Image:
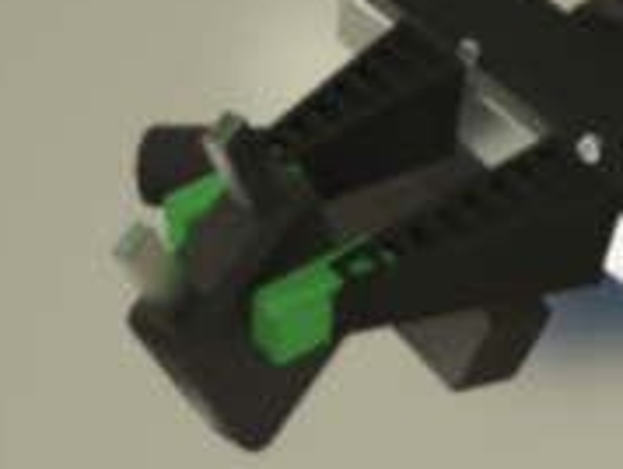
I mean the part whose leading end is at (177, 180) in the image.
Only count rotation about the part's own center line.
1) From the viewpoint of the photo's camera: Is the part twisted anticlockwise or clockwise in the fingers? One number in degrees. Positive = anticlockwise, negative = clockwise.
16
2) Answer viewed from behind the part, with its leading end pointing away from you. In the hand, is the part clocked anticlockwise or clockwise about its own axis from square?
clockwise
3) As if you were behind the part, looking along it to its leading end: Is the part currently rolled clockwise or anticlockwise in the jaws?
clockwise
